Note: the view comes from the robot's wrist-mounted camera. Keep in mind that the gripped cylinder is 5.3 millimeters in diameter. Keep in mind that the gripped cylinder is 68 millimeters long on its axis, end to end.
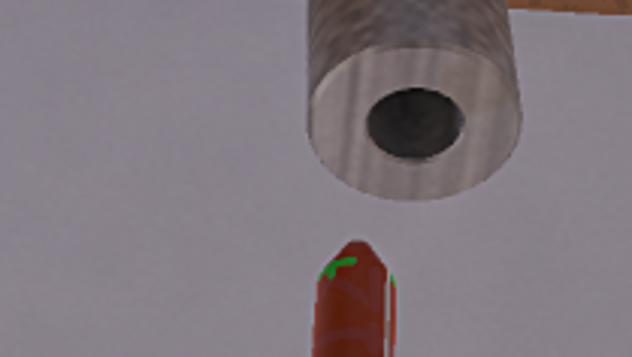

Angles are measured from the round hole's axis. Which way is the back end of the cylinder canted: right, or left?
It's canted left.
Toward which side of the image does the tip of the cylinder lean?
Right
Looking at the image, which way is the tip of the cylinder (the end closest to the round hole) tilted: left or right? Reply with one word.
right
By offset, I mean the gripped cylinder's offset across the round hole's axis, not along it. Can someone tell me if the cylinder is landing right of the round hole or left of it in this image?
It's landing left of it.
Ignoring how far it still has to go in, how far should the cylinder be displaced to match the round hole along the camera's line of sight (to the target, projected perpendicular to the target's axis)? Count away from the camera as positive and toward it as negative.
-2.7 mm
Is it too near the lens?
No
